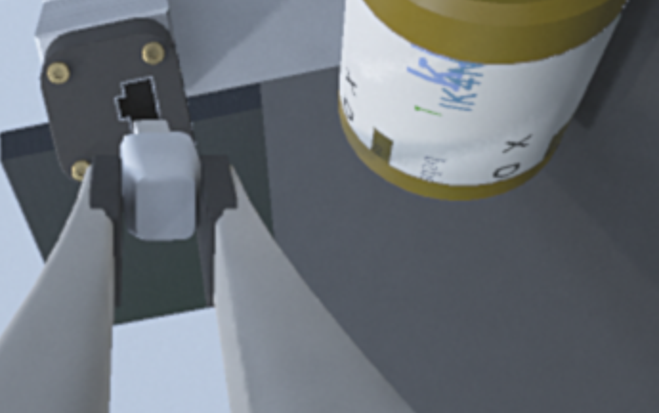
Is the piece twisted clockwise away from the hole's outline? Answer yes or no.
Yes
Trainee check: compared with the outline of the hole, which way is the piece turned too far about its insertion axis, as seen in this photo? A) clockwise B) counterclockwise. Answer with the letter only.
A
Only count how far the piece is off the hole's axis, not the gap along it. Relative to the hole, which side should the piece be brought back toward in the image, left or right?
Left
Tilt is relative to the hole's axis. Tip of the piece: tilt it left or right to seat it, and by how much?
Right by 2.3°
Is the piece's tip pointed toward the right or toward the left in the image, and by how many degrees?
Toward the left, 2.3°
